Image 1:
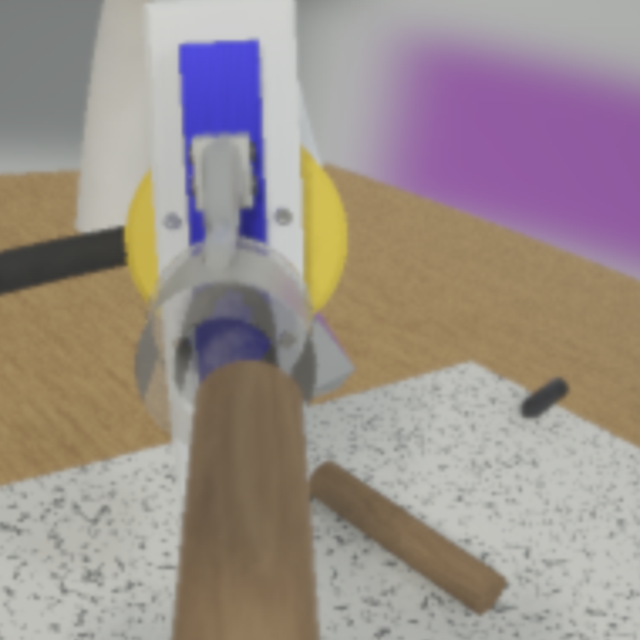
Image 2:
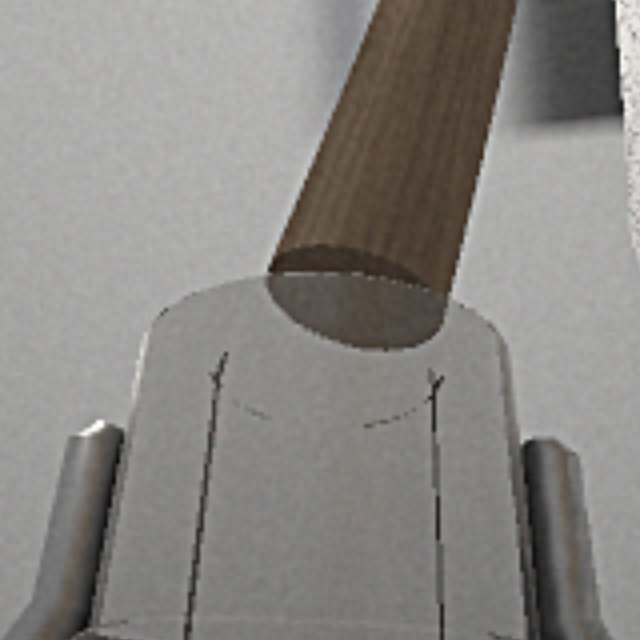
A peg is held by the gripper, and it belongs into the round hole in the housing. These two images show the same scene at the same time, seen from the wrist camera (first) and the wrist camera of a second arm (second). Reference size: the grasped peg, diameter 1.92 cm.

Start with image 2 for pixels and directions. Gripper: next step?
Tilt the peg's rear end 14° left, pivoting on its tip. Move the peg 2.5 mm left and 4.2 mm closer to the camera. Then guide it straight in.
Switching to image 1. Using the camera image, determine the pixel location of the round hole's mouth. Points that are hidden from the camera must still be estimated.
[225, 371]
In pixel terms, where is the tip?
[248, 406]
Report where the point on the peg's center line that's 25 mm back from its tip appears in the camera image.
[247, 503]
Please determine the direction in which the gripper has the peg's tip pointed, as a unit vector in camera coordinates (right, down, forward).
[-0.01, -0.52, 0.85]
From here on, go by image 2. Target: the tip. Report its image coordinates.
[353, 301]
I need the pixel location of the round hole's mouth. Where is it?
[326, 374]
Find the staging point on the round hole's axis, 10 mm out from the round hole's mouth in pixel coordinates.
[329, 291]
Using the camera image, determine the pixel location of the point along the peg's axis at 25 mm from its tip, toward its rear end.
[406, 139]
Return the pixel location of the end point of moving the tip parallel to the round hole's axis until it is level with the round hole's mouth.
[351, 396]
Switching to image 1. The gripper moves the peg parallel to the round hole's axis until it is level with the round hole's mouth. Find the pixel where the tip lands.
[249, 382]
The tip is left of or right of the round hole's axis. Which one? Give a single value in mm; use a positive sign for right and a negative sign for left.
4.5
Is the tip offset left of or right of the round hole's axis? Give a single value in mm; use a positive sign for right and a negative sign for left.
4.5
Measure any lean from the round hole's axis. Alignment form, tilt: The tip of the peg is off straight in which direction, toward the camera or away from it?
The tip is off straight by 14° toward the camera.
